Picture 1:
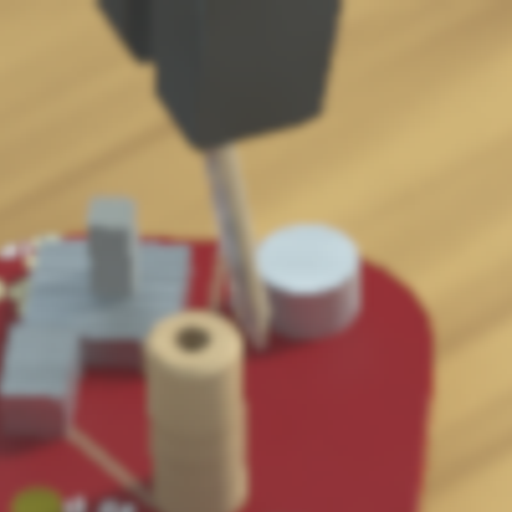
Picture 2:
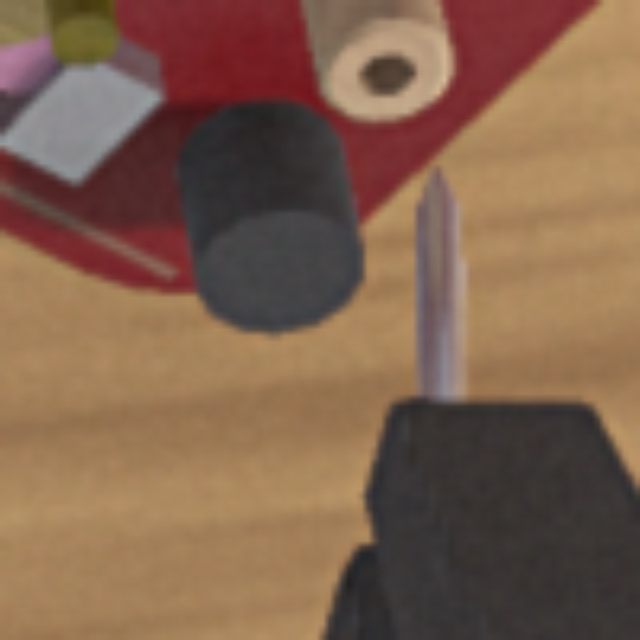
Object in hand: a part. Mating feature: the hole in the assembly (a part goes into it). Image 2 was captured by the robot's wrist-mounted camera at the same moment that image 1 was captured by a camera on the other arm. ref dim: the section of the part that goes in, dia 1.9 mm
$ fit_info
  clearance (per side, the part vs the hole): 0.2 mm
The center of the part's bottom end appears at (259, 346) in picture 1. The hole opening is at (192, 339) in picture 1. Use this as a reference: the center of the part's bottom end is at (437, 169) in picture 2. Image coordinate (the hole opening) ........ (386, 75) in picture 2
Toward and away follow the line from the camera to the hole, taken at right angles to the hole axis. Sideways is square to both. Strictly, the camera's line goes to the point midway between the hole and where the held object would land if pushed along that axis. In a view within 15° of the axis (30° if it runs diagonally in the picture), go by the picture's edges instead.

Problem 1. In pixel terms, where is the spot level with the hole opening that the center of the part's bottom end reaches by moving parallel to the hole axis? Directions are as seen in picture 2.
(432, 146)
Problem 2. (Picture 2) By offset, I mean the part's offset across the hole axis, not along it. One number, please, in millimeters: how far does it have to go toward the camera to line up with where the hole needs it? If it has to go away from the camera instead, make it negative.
+4.6 mm
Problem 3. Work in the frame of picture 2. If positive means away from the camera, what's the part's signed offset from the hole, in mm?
+4.6 mm
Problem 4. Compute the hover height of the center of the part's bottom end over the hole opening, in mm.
1.5
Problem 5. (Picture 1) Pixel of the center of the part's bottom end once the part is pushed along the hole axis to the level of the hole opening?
(260, 365)
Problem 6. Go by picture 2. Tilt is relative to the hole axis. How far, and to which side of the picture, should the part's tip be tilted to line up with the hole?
8° to the left
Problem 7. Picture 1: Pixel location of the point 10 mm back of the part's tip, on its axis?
(233, 222)
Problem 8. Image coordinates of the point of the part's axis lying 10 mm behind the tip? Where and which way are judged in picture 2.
(439, 323)
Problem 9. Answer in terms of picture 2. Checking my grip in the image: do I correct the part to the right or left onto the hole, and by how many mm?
Left, 1.2 mm
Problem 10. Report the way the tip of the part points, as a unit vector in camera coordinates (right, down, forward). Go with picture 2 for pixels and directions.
[0.19, -0.70, 0.69]
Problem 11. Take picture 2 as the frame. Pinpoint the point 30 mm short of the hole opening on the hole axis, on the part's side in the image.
(500, 578)
